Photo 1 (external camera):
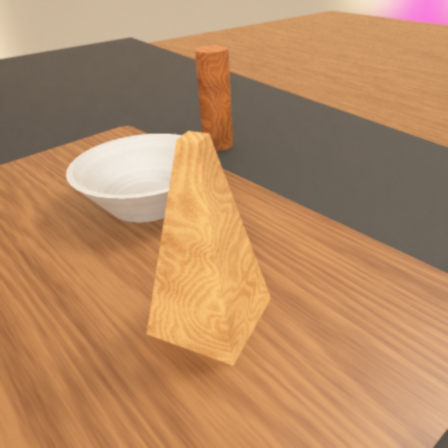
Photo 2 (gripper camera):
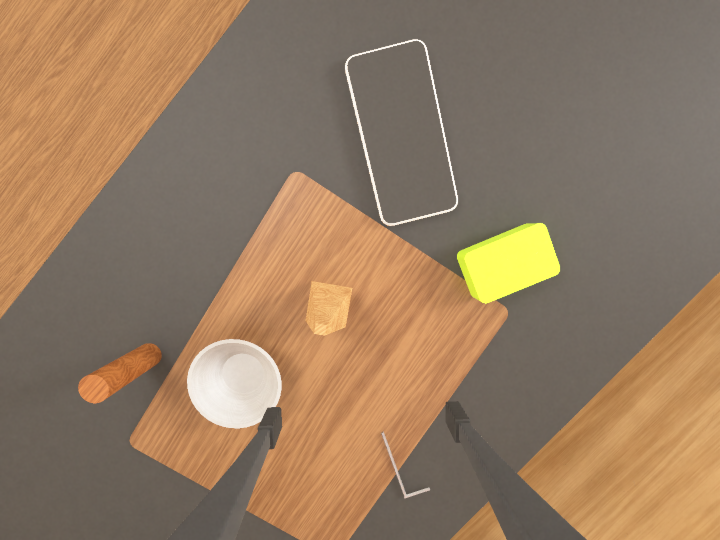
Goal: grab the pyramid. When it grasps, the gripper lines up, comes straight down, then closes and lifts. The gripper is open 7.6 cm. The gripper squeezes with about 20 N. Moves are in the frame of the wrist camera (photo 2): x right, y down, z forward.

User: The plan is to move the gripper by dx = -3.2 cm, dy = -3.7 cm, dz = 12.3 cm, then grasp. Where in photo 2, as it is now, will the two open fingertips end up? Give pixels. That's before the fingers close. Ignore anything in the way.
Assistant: (278, 307) and (369, 304)

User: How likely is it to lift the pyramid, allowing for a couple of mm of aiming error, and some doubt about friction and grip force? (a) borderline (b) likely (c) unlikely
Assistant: a

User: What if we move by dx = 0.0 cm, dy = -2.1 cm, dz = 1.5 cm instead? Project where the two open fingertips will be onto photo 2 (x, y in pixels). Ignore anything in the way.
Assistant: (288, 362) and (437, 357)

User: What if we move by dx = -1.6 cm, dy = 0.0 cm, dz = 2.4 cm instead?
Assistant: (262, 397) and (403, 392)

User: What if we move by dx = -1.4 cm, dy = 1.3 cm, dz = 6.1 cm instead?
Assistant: (282, 395) and (399, 391)

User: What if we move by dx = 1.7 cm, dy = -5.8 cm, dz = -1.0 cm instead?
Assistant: (316, 294) and (489, 289)

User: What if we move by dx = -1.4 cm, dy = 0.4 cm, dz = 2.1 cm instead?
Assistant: (263, 406) and (407, 401)

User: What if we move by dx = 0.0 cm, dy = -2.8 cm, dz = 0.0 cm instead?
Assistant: (281, 357) and (445, 352)

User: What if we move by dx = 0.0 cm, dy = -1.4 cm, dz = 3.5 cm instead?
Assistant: (296, 364) and (429, 360)
